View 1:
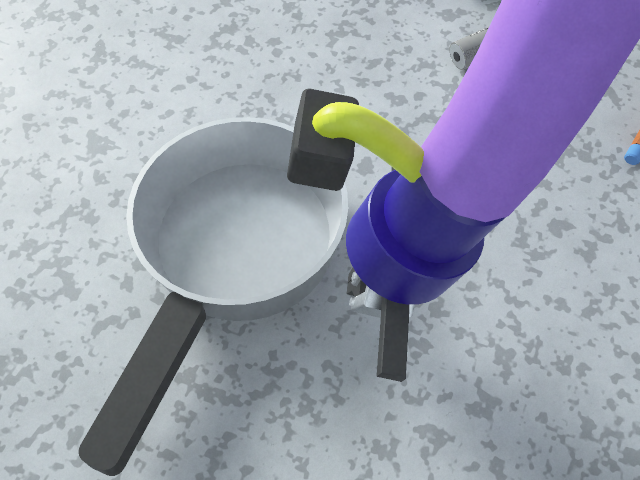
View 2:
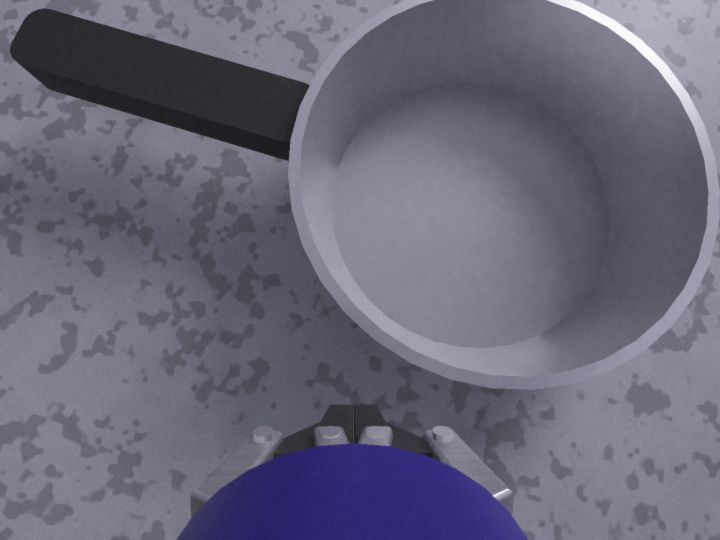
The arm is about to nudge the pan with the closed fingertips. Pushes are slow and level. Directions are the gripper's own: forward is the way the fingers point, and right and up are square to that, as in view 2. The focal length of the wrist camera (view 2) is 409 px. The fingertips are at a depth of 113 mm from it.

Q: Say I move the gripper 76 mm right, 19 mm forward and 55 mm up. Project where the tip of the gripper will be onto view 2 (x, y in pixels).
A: [602, 240]

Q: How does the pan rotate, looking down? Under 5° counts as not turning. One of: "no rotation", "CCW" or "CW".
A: CCW
